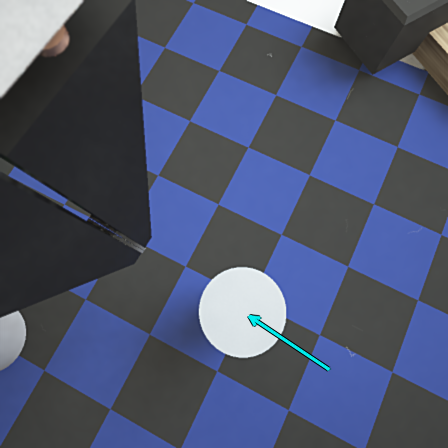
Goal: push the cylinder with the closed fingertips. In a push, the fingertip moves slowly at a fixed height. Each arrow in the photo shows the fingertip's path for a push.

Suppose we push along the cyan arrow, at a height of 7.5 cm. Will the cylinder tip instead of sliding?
Yes
